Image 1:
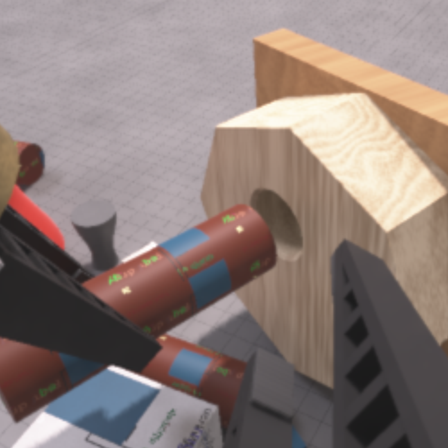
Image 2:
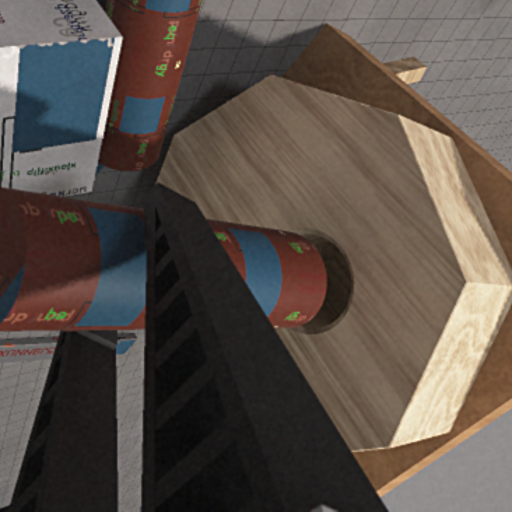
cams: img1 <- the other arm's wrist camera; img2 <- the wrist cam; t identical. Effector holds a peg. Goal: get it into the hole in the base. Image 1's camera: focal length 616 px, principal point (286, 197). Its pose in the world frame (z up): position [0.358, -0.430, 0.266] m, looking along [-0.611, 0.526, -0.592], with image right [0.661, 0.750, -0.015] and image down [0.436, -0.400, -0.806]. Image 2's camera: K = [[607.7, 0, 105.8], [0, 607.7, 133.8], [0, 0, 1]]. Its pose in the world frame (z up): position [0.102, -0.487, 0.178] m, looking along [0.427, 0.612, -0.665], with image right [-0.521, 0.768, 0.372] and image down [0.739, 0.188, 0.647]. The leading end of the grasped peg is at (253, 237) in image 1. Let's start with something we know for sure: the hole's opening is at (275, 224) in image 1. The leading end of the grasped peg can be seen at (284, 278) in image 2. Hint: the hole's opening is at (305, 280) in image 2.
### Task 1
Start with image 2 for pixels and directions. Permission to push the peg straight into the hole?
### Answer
Yes. It's lined up and straight, so slide it straight in.
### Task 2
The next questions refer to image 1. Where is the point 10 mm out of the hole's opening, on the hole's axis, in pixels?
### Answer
(258, 234)
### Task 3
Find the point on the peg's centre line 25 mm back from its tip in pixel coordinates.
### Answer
(206, 263)
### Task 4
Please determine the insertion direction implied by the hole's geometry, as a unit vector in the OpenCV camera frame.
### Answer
[0.75, -0.40, 0.53]
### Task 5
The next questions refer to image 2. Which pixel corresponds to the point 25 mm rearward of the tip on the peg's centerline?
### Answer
(236, 275)
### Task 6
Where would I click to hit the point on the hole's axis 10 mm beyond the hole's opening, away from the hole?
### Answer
(288, 278)
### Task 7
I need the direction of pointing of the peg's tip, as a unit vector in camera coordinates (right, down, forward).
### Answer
[0.77, 0.19, 0.61]
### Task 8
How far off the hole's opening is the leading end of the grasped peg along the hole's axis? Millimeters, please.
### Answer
12.6 mm
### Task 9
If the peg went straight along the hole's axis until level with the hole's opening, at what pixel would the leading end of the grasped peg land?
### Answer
(305, 280)
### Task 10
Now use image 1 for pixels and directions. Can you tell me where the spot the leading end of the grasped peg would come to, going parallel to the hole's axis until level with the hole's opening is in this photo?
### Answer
(275, 224)
